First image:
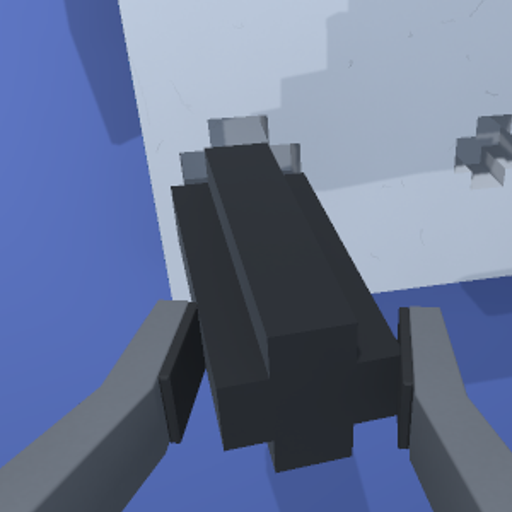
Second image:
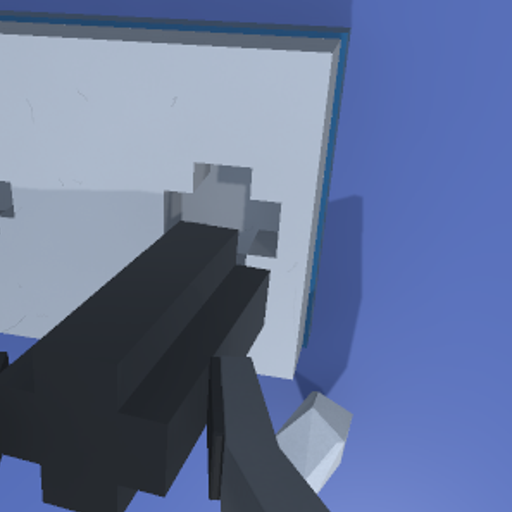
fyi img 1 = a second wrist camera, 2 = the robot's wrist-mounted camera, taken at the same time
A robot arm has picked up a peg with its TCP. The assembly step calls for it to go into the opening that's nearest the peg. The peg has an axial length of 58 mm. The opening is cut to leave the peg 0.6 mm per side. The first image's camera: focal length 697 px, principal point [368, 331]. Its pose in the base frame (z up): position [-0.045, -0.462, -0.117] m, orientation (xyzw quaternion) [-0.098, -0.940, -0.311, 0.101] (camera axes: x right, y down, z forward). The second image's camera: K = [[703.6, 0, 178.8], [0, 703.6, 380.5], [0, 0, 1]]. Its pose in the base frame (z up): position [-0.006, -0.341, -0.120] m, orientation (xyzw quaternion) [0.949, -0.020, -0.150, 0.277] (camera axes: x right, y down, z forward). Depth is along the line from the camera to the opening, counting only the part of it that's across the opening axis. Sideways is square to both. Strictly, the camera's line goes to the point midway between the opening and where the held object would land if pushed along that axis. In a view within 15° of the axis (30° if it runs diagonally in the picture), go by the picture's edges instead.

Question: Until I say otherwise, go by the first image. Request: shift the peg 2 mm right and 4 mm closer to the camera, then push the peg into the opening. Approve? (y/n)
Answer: No. That move goes the wrong way. Tilt the peg's back end 3° left and 4° closer to the camera, pivoting on its leading end. Move the peg 2 mm right and 4 mm farther from the camera. Then push it straight in.
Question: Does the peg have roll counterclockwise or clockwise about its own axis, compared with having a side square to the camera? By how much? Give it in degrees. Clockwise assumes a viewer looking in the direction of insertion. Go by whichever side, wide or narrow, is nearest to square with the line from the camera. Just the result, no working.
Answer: 14° clockwise
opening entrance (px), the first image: [243, 175]
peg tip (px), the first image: [241, 206]
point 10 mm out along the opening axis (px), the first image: [248, 192]
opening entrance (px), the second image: [220, 224]
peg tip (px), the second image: [204, 287]
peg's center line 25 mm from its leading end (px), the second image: [161, 338]
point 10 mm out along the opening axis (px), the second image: [209, 240]
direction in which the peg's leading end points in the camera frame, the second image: [0.33, -0.47, 0.82]
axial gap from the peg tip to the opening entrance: 25 mm
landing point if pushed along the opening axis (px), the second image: [231, 241]
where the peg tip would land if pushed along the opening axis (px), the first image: [229, 160]
